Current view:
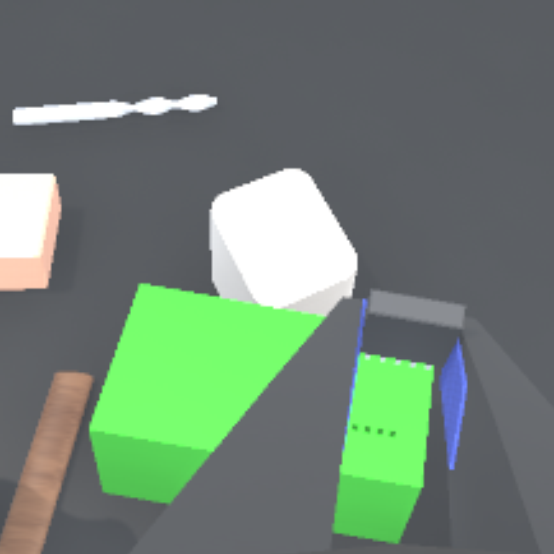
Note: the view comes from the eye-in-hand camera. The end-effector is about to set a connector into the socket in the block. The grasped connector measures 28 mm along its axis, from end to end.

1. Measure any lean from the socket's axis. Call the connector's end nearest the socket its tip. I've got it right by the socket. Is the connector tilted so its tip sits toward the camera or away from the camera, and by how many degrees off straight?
Tip away from the camera, 10°
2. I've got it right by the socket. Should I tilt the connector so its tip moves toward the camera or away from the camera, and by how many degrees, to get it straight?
Tip toward the camera, 10°
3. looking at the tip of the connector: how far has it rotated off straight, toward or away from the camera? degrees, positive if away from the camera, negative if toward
+10°
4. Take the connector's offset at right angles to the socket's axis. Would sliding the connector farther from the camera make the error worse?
No
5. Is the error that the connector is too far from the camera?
No
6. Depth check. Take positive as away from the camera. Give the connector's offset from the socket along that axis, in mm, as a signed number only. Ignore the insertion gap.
-6
